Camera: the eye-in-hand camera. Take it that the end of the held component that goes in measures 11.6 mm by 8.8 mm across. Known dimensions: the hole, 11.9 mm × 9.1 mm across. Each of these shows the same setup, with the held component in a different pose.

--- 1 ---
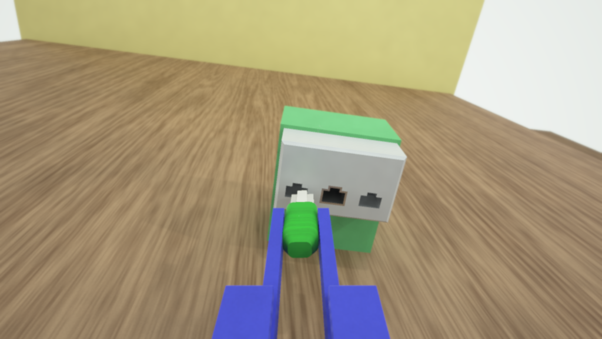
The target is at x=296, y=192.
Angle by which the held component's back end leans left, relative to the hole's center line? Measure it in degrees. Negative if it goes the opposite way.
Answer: 1
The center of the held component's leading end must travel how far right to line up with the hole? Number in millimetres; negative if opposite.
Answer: -3.7
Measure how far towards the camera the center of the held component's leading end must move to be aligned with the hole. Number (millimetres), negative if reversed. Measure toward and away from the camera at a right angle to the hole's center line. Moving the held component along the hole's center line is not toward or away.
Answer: 2.7
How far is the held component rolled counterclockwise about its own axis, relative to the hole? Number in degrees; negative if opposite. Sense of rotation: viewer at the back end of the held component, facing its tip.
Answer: 11
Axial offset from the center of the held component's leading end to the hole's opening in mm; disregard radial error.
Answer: 3.0 mm

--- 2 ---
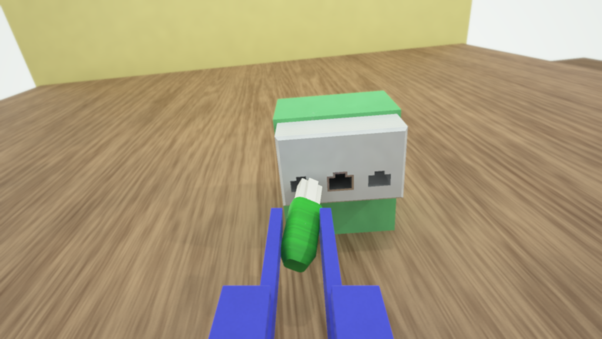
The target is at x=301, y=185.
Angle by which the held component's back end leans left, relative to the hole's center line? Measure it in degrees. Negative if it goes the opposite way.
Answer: 9
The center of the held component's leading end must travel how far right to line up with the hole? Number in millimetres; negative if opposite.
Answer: -4.2
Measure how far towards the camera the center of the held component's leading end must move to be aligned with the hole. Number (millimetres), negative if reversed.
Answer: -0.6
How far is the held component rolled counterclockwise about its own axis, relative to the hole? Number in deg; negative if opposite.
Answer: -28
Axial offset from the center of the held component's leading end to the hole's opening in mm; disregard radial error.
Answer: 1.2 mm

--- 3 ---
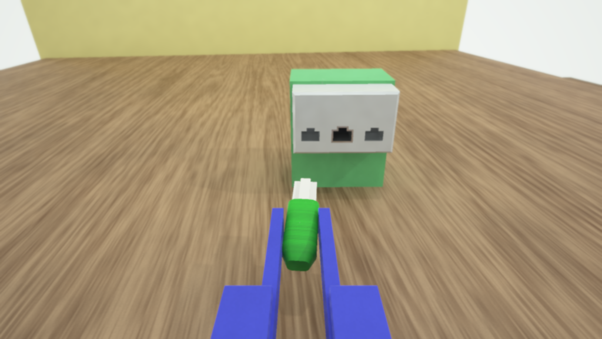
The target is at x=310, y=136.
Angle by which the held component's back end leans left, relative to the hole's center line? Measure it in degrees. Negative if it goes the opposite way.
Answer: 5
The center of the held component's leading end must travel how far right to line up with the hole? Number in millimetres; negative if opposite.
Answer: 4.1
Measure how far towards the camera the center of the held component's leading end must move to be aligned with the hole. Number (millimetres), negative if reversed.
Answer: 8.9
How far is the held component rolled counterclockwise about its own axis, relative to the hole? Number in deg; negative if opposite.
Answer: 0
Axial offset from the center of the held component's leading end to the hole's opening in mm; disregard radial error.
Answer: 49.1 mm

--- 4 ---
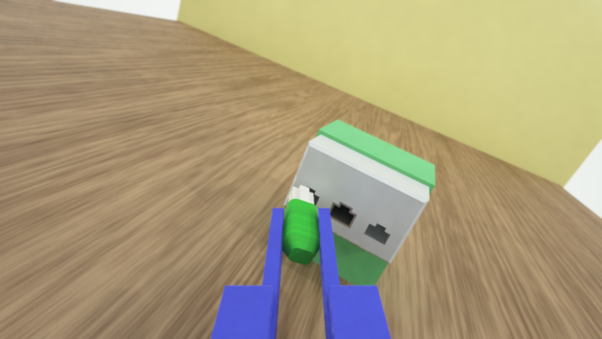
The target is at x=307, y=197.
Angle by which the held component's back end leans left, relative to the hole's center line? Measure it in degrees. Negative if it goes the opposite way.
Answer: -20
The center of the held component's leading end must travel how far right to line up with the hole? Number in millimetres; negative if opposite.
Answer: 2.9
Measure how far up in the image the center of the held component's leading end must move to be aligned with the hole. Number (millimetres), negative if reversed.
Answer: -2.1
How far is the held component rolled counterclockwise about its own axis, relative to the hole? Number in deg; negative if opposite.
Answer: -1
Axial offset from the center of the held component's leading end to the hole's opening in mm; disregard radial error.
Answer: 2.6 mm

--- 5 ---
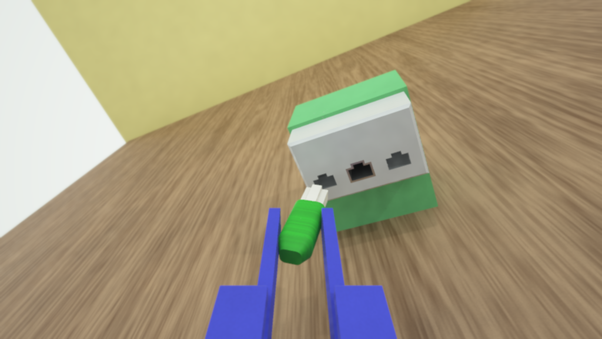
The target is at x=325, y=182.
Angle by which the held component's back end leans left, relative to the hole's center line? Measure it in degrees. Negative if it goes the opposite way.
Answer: 9
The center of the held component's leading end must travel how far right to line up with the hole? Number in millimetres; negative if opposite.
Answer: 3.7
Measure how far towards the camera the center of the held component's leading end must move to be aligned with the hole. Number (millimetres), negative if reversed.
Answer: 1.0
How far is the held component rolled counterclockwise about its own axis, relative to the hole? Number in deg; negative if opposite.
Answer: -22
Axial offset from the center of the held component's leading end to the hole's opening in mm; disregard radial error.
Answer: 10.3 mm

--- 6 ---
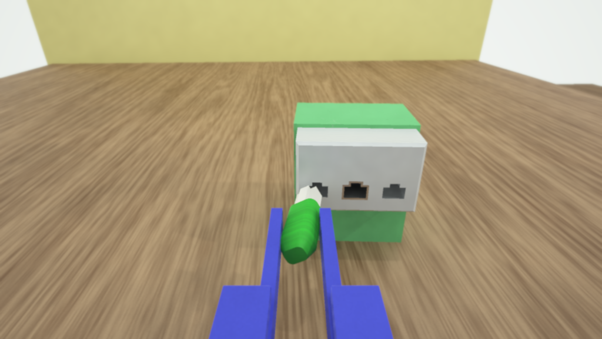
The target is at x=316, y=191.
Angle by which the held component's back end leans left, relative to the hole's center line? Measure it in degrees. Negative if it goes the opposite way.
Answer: 6
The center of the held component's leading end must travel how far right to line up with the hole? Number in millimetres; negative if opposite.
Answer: 3.9
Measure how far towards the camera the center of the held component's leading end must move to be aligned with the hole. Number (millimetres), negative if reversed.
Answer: 1.2
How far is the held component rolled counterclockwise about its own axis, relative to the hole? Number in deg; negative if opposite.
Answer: 30
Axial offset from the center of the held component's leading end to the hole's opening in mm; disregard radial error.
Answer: 1.6 mm

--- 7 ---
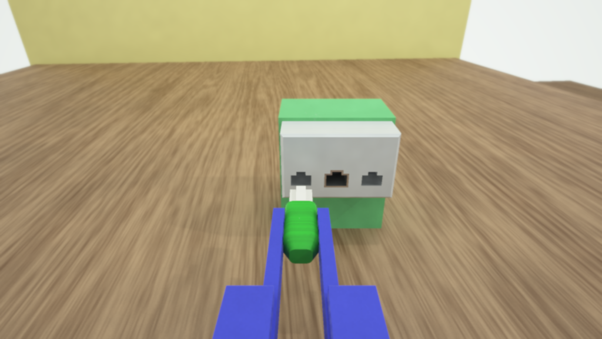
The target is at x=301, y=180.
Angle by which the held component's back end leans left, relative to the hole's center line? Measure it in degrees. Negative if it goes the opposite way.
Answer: 0
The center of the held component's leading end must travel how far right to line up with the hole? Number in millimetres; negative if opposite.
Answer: 0.0
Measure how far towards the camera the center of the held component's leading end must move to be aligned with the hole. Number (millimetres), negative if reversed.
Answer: 0.0
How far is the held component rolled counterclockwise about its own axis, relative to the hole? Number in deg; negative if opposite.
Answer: 0
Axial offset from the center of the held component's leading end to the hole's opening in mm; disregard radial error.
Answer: 15.7 mm

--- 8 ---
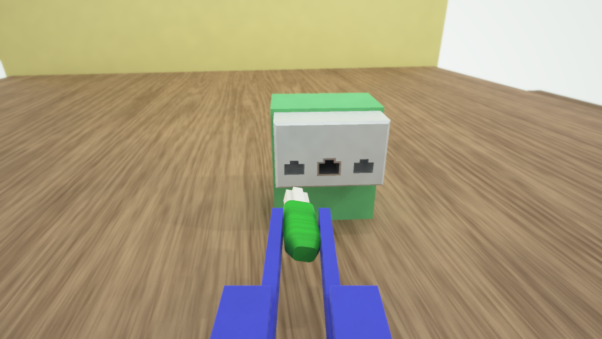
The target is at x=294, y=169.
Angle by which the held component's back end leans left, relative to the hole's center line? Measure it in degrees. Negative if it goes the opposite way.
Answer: -2
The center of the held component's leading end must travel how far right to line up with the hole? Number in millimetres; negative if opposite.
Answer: 0.6
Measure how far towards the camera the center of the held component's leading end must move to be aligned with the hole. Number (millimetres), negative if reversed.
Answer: 6.3
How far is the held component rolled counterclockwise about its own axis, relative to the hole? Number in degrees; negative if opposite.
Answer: -13
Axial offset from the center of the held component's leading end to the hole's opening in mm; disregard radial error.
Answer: 21.0 mm
